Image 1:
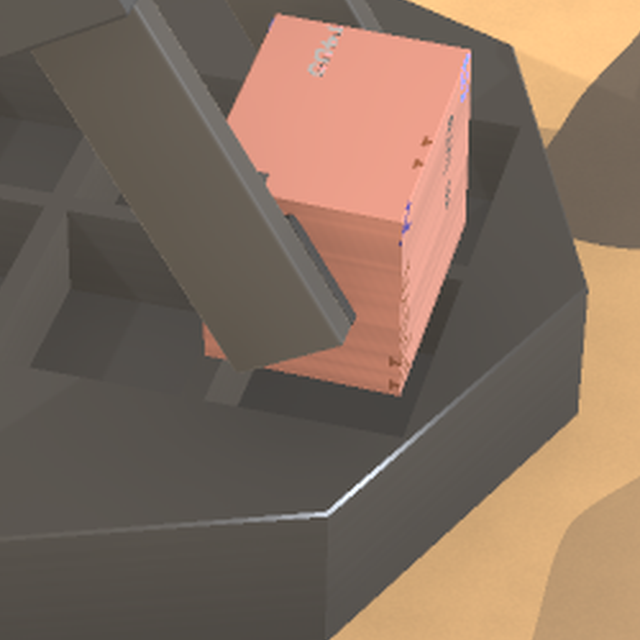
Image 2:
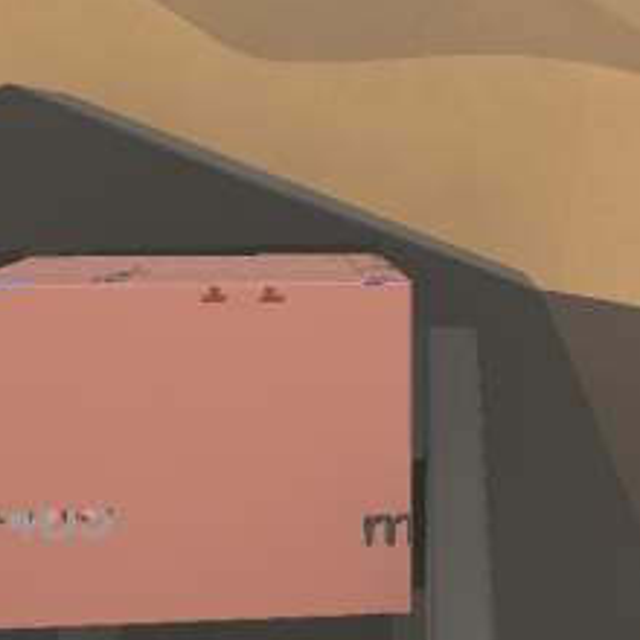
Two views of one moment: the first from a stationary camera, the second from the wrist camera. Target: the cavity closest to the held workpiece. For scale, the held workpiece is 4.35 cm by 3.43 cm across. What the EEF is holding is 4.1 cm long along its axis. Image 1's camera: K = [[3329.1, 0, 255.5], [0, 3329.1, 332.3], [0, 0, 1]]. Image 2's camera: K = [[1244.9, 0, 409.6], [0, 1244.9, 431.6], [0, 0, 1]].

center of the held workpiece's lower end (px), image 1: (337, 288)
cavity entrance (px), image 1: (336, 339)
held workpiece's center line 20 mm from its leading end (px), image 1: (337, 205)
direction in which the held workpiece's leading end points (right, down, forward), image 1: [0.02, 0.70, 0.72]
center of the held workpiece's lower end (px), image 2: (211, 388)
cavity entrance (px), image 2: (225, 373)
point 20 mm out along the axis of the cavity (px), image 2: (202, 400)
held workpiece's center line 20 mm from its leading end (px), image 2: (203, 417)
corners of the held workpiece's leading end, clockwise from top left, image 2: (31, 256), (376, 254), (378, 509), (48, 519)
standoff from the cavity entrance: 11 mm
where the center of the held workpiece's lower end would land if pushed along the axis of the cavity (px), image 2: (223, 373)
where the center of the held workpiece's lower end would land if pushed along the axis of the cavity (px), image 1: (336, 338)

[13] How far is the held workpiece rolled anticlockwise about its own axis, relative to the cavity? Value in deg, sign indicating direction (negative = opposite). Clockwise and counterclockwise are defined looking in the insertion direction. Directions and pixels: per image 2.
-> -1

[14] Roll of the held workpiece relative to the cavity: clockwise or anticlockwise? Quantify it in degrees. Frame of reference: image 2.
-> 1° clockwise

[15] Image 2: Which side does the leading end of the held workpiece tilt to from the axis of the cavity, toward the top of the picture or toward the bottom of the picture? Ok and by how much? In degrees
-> 1° down

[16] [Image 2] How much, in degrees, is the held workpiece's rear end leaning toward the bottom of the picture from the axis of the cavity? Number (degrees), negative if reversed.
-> -1

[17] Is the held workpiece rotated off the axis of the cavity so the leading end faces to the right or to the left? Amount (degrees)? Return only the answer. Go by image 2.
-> 6° left

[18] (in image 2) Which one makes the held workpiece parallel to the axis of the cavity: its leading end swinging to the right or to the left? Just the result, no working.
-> right
